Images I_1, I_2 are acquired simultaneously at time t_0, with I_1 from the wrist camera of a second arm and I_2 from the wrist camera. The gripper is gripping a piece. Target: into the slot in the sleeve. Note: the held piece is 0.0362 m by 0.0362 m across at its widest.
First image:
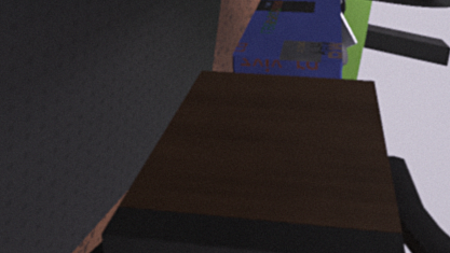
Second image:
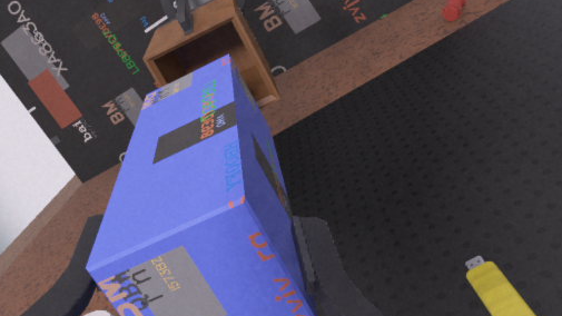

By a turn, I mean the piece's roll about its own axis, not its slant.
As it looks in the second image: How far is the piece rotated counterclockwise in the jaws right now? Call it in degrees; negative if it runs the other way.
29

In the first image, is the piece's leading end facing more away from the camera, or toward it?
toward

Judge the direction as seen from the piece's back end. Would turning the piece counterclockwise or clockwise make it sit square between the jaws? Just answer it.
clockwise

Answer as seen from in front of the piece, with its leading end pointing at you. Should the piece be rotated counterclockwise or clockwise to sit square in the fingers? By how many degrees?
counterclockwise, 29 degrees
